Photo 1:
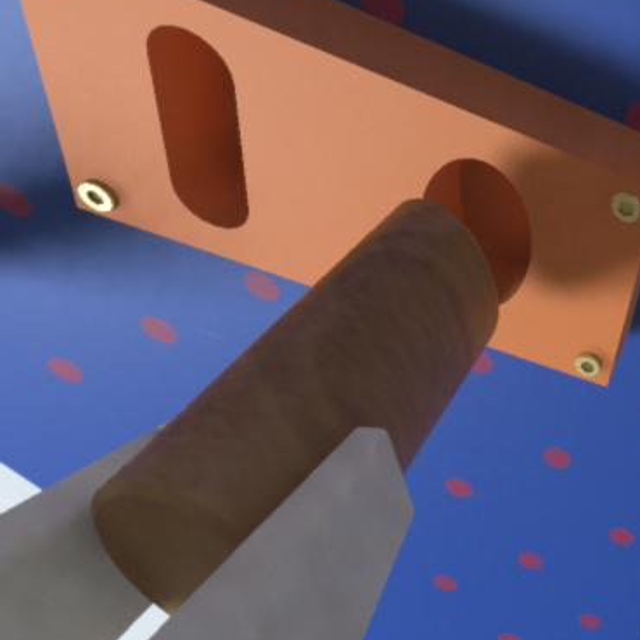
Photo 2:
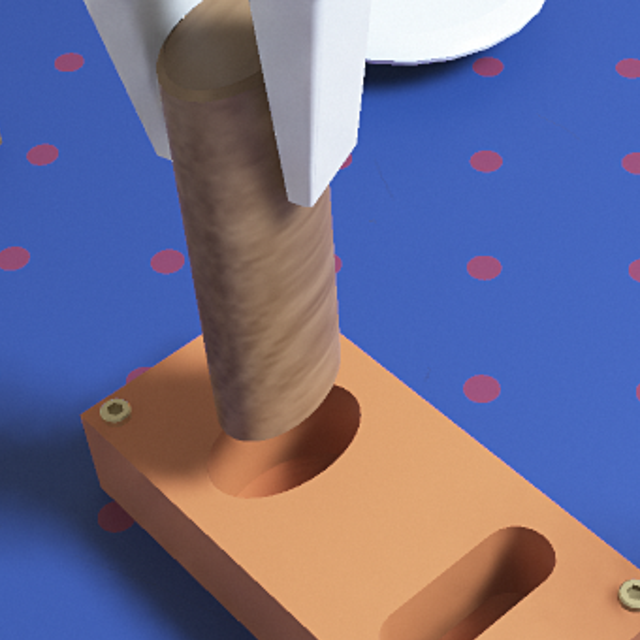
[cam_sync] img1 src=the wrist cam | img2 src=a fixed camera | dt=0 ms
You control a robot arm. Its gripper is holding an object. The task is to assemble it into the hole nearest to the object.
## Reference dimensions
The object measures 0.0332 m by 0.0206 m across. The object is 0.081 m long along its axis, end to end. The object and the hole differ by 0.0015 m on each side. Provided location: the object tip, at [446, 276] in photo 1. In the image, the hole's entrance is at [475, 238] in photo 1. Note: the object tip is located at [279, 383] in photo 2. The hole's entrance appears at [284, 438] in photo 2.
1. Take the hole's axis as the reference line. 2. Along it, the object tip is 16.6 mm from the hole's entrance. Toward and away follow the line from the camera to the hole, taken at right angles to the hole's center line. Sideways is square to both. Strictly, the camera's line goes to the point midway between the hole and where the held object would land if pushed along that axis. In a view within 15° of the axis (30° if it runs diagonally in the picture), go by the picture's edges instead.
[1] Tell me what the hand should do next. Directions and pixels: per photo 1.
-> Roll the object 19 degrees clockwise, as seen from its tail end. Then slide it straight in.
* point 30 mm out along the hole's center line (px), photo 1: [419, 308]
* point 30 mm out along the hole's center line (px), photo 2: [272, 338]
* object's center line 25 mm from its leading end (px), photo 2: [268, 292]
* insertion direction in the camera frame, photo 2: [0.04, 0.59, 0.80]
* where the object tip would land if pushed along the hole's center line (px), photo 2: [286, 437]
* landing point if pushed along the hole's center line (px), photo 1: [476, 240]
